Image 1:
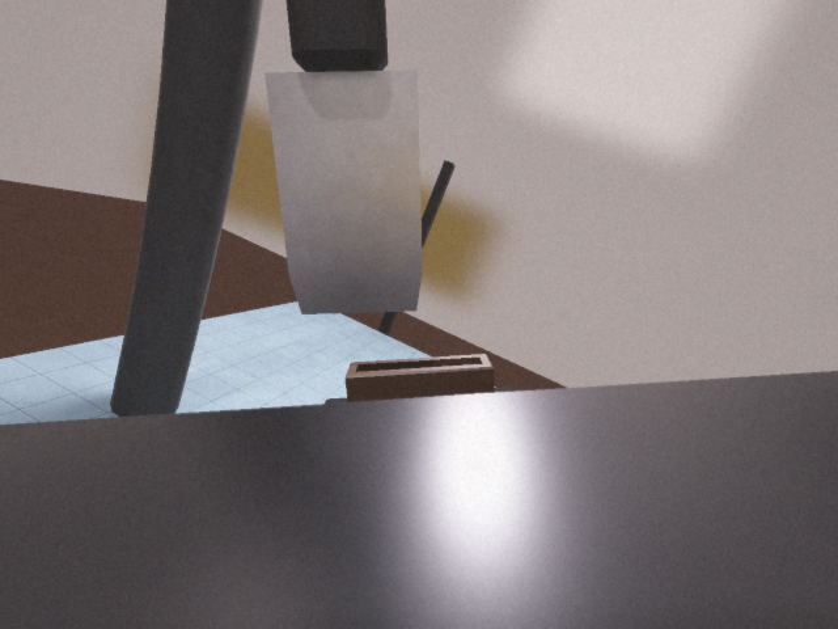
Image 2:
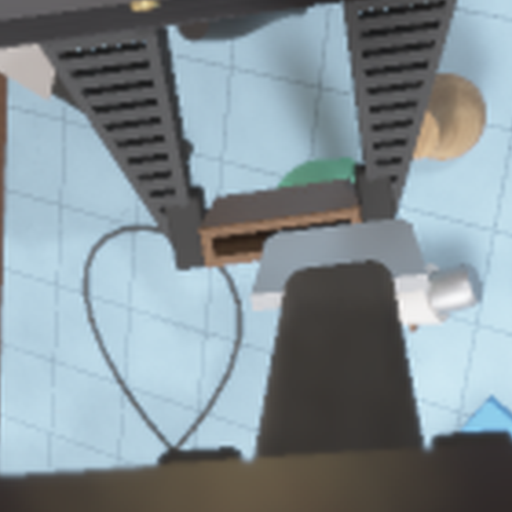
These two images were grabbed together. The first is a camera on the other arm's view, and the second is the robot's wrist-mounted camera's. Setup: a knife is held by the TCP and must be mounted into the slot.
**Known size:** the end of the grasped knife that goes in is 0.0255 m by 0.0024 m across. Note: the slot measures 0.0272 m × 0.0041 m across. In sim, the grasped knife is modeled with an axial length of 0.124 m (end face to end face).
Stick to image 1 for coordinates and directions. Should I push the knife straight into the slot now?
Not yet. Shift the knife 11.4 mm right and 2.2 mm away from the camera. Then slide it straight in.
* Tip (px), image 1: (359,312)
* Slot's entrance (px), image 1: (419,364)
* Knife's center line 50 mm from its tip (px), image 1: (338,17)
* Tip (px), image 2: (339,228)
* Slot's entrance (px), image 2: (282,238)
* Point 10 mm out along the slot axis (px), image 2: (281,249)
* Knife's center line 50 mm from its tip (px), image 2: (340,309)
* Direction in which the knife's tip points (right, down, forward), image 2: [-0.01, -0.22, 0.97]
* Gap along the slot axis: 13.3 mm
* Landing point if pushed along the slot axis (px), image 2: (338,214)
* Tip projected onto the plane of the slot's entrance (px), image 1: (366,373)

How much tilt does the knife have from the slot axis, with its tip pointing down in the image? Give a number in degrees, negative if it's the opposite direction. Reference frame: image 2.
-1
